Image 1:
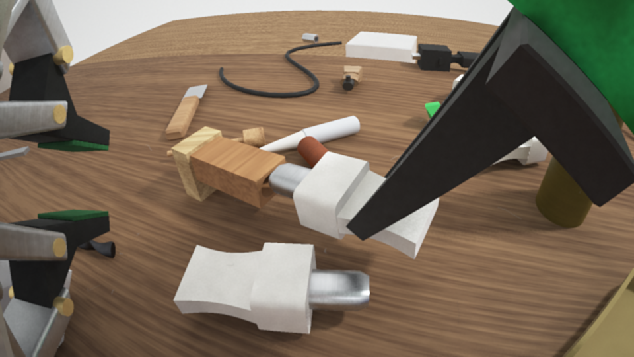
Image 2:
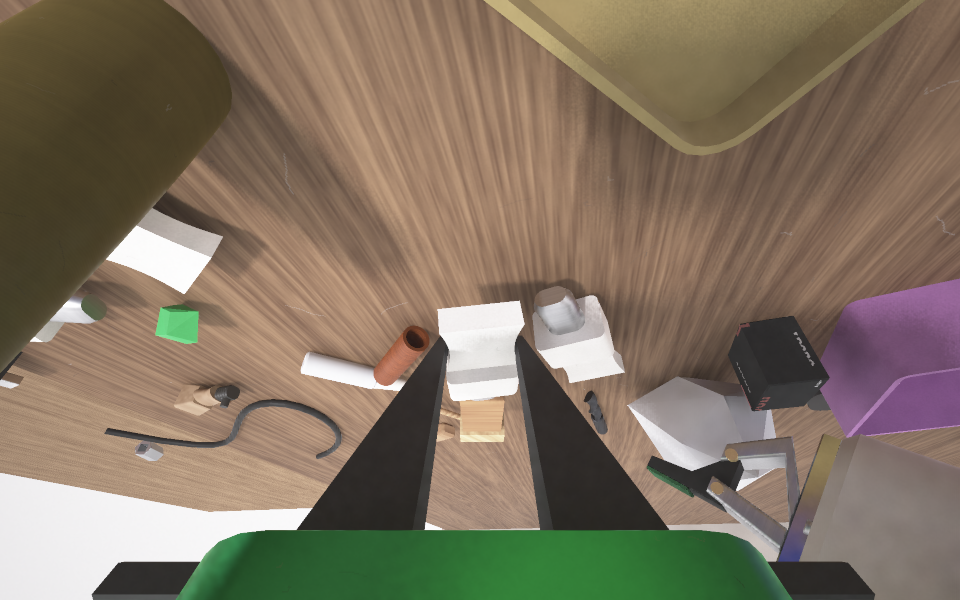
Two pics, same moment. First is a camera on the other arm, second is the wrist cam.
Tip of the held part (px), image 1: [277, 176]
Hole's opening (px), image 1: [273, 182]
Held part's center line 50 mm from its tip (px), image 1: [375, 206]
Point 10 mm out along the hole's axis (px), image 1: [289, 188]
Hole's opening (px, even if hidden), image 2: [482, 385]
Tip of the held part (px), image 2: [482, 392]
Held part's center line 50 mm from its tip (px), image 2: [481, 346]
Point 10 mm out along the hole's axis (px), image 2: [482, 377]
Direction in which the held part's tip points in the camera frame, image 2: [0.01, 0.56, 0.83]
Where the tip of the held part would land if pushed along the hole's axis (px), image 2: [482, 395]
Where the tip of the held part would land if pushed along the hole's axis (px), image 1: [271, 174]
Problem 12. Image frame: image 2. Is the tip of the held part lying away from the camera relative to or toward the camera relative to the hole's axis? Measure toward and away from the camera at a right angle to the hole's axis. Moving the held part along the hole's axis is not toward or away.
Toward
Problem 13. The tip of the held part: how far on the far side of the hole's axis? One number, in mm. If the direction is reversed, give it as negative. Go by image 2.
-5.1
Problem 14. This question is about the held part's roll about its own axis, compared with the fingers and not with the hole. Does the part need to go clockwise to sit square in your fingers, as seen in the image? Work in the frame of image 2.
Yes
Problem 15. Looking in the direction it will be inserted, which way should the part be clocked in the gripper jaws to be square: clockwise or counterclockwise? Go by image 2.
Clockwise
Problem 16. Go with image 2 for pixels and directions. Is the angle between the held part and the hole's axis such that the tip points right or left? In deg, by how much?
0°
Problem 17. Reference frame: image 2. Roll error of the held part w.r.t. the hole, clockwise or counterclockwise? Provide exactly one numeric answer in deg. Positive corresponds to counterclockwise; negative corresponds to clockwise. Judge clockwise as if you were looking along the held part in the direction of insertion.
7
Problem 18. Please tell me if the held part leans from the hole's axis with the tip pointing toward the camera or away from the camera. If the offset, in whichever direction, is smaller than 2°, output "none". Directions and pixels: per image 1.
none
